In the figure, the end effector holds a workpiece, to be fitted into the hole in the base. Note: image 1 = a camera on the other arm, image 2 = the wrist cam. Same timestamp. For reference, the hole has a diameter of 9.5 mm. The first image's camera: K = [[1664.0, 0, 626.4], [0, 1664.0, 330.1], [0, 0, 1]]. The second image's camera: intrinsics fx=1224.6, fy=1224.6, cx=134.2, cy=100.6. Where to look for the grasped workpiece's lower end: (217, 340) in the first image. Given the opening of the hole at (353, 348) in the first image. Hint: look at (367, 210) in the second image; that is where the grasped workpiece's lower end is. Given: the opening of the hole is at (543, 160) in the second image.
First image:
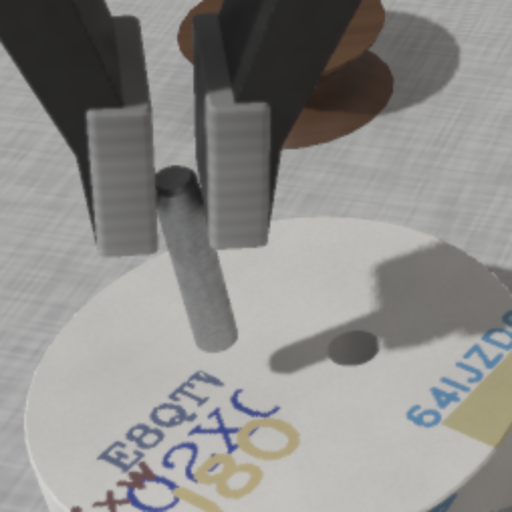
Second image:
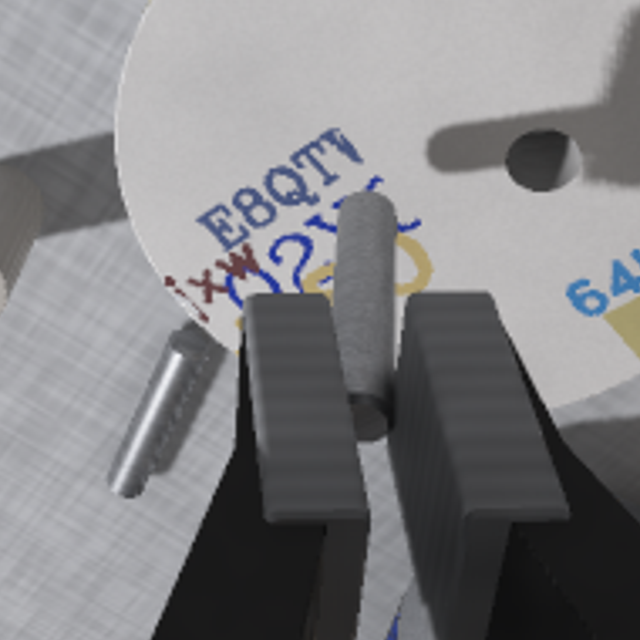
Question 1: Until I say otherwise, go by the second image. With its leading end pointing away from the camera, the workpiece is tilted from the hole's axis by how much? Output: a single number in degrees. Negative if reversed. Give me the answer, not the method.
-5

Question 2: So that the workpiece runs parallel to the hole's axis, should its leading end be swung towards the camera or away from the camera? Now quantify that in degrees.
5 degrees away

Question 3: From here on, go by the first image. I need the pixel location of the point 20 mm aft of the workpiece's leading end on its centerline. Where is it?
(194, 256)

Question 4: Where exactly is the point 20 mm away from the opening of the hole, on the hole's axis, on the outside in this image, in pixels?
(337, 262)

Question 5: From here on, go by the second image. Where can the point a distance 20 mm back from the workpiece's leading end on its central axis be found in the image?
(363, 313)

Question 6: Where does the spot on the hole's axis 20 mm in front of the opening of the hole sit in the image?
(562, 243)

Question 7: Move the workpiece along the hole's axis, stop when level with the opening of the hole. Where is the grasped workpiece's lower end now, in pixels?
(368, 168)

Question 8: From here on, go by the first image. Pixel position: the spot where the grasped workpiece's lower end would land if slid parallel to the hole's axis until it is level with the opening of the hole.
(229, 386)

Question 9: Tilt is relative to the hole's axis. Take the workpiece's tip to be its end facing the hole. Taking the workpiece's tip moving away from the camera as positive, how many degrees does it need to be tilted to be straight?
-5°

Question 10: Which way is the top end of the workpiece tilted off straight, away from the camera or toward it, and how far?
Toward the camera, 5 degrees
